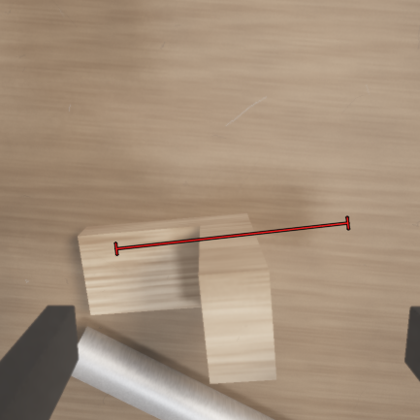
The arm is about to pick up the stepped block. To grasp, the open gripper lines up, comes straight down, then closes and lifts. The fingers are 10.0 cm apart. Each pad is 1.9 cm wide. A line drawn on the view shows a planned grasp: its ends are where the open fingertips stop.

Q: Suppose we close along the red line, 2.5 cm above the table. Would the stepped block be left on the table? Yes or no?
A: No
